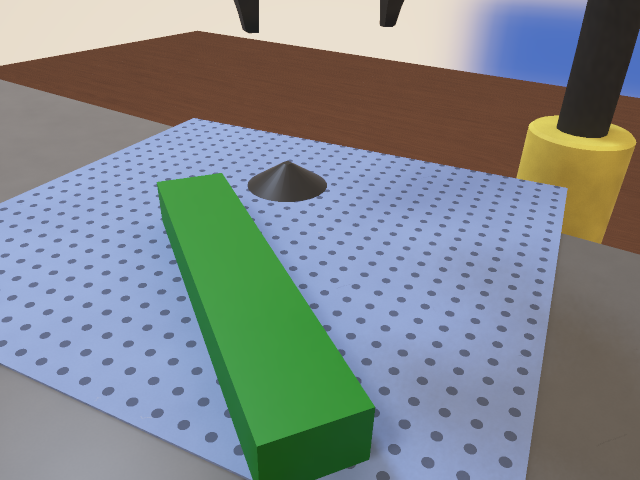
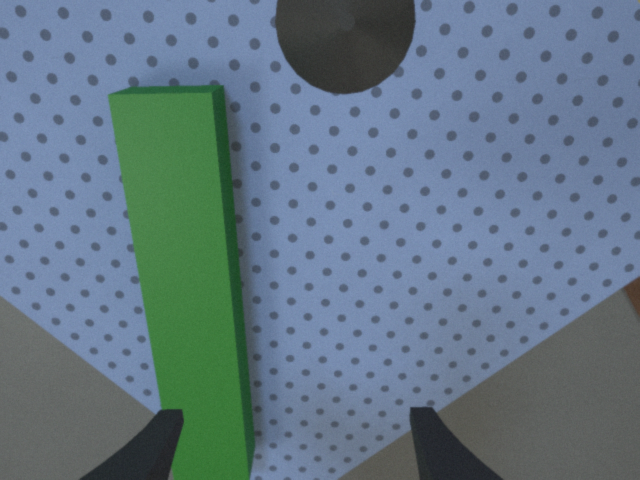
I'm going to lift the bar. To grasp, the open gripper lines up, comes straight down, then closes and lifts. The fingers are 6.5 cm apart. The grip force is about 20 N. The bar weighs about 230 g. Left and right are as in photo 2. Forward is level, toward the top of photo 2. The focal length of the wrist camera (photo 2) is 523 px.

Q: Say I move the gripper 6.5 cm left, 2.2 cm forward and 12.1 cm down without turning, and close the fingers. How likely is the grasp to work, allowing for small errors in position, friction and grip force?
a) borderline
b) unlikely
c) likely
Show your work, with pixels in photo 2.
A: Open fingertips: (107, 205) and (241, 203)
Their height above the table: 0.8 cm
Way in: clear.
The fingers overlap it by 2.0 cm from their tips.
Width at the pads: 4.3 cm
Once gripped, the pads press on it head-on.
Weight: about 230 g
Center of mass: (196, 306), 5.3 cm horizontally from the middle of where it's gripped
The pads can hold that.
Answer: c

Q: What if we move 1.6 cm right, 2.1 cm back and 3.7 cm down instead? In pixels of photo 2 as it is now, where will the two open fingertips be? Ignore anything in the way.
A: (257, 390) and (434, 389)

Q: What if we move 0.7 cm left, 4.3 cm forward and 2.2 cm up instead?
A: (105, 327) and (405, 323)

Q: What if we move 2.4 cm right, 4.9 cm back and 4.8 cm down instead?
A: (282, 428) and (441, 426)
